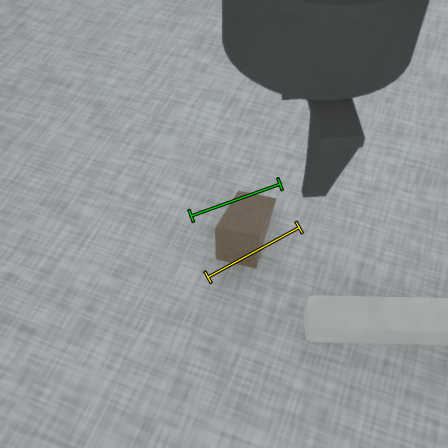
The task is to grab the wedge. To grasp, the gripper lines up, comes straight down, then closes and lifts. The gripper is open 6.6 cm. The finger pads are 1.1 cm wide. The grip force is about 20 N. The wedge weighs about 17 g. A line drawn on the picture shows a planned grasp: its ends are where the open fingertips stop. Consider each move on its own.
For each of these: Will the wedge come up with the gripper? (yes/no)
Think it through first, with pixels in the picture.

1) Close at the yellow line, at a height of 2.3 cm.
Open fingertips: (208, 277) and (299, 227)
Way in: clear.
The fingers overlap it by 0.9 cm from their tips.
They meet a corner or a slope.
That's too steep for friction to hold.
Answer: no

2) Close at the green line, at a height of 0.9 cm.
Open fingertips: (191, 215) and (280, 184)
Way in: clear.
The fingers overlap it by 0.6 cm from their tips.
They meet a corner or a slope.
That's too steep for friction to hold.
Answer: no
